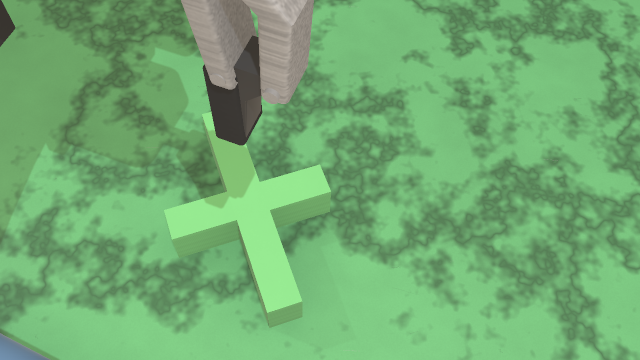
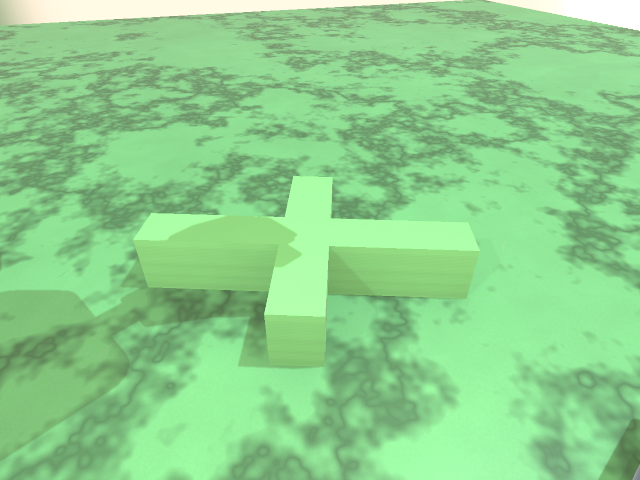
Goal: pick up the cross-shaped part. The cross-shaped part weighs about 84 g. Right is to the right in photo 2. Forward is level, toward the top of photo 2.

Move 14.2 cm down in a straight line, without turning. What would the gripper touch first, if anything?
Nothing
